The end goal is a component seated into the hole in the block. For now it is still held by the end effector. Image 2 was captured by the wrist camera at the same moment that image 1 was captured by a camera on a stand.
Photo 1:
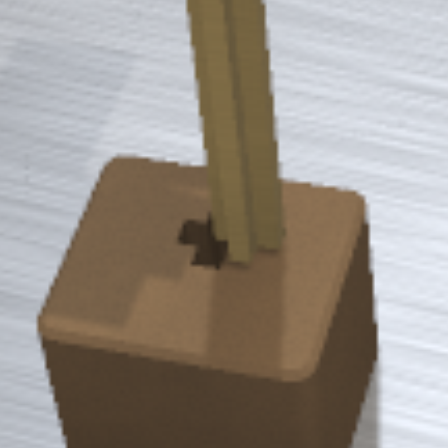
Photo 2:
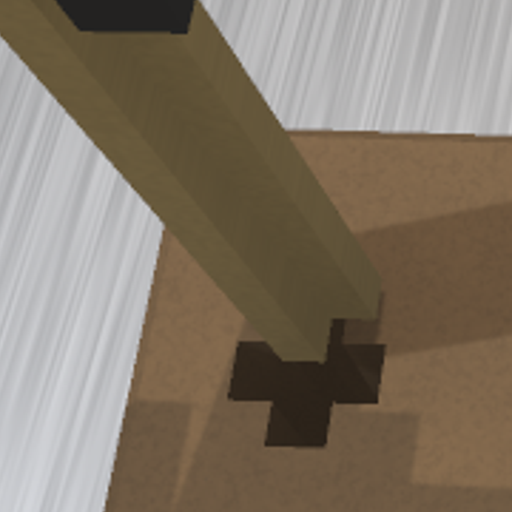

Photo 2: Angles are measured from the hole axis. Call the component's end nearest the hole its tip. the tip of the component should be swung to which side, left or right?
left

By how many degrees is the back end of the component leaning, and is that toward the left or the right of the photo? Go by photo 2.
3°, toward the left.

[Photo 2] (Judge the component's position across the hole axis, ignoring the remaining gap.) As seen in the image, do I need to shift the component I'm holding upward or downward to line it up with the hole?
downward

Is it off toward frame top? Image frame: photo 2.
Yes
